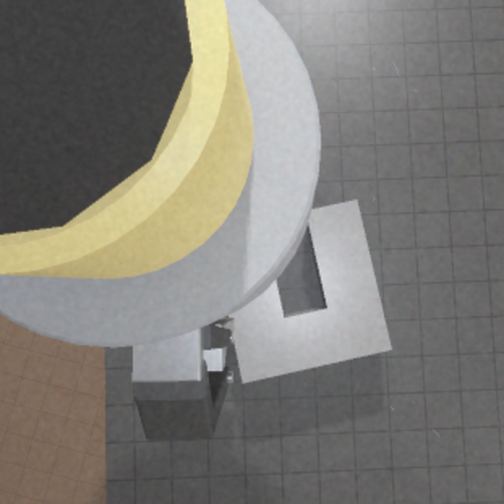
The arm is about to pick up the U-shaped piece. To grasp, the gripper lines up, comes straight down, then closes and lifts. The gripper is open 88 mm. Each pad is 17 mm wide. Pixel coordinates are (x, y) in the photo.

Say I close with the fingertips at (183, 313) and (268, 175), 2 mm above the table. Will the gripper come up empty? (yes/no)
yes
